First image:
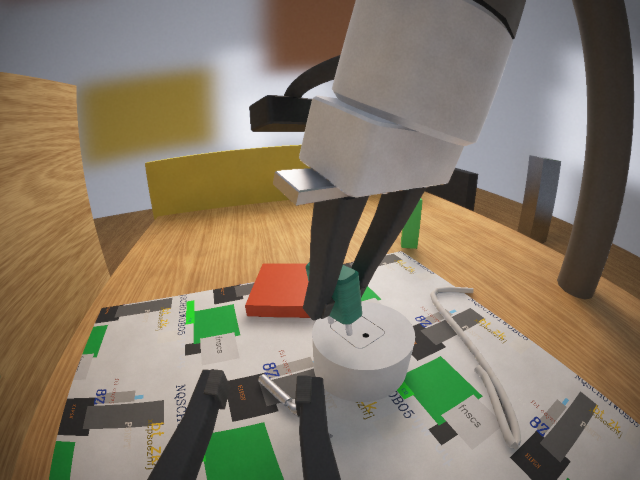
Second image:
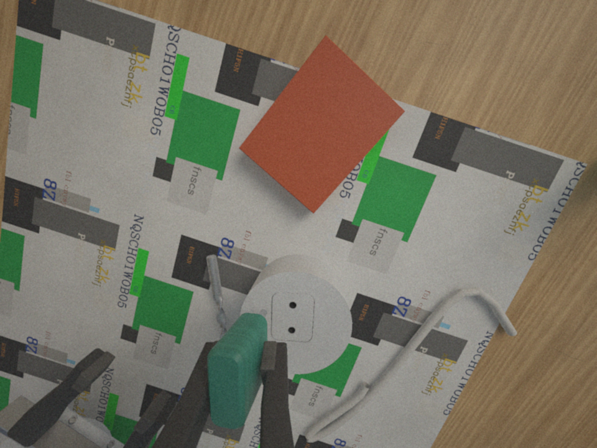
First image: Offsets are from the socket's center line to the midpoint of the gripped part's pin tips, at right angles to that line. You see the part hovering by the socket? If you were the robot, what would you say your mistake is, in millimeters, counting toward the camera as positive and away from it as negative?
+12.2 mm
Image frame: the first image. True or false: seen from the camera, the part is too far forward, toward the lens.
True
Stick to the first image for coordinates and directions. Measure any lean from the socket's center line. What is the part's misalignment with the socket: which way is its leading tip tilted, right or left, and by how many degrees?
Right, 8 degrees
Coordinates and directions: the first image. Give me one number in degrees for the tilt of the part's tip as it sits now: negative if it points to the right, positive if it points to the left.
-8°
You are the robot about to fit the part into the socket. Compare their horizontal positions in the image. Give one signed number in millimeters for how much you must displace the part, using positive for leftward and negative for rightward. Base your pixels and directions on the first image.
-12.4 mm
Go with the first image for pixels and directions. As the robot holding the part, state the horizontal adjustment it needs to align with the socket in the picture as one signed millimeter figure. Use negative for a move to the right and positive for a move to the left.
-12.4 mm
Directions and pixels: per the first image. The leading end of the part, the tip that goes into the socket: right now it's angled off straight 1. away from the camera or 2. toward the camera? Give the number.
1
